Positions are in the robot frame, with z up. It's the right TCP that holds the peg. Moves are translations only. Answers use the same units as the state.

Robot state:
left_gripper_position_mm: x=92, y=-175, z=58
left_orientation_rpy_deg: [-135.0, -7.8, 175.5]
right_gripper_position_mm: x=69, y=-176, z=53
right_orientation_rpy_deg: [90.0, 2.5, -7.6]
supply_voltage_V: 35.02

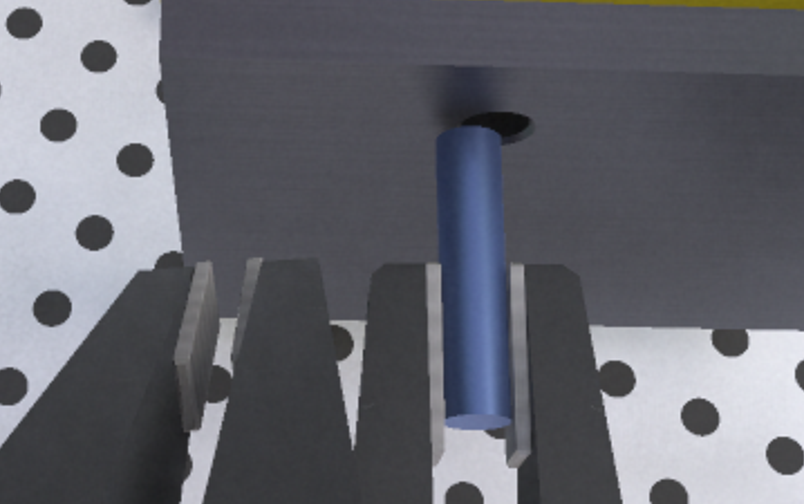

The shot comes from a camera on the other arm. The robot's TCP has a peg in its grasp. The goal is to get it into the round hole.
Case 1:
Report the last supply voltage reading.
35.02 V
